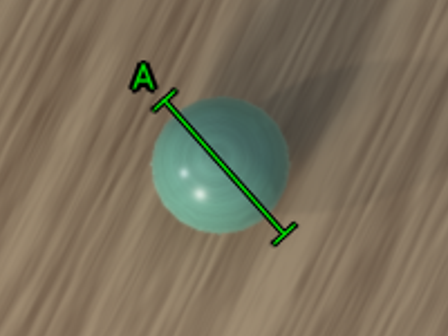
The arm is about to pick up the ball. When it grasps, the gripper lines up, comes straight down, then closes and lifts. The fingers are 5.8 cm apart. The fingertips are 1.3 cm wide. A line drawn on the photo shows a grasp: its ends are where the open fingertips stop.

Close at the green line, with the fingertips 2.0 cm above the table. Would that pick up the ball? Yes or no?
Yes
